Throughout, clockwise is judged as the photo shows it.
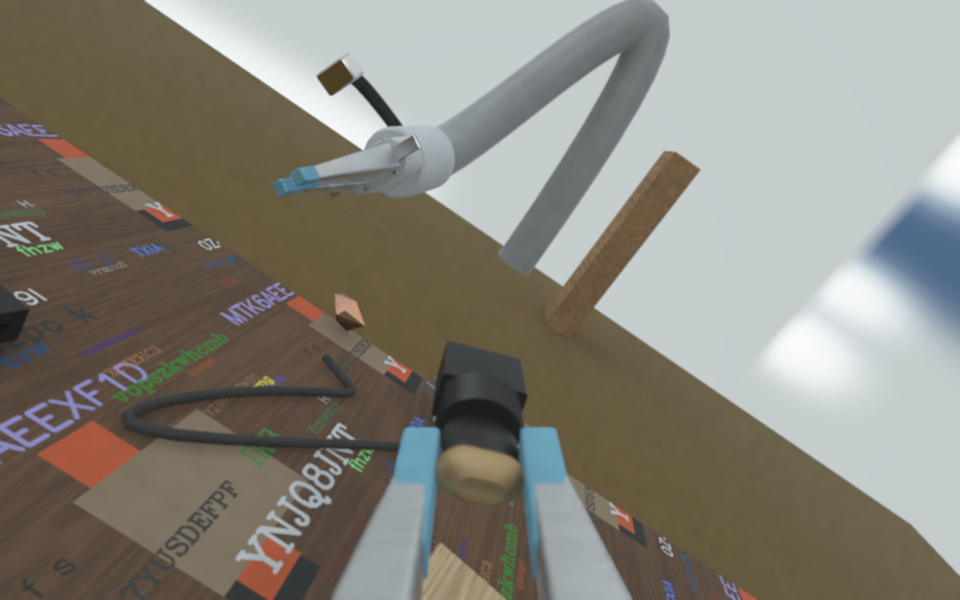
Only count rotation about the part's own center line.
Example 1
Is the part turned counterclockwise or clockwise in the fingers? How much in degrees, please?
clockwise, 16°
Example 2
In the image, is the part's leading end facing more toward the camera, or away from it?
away
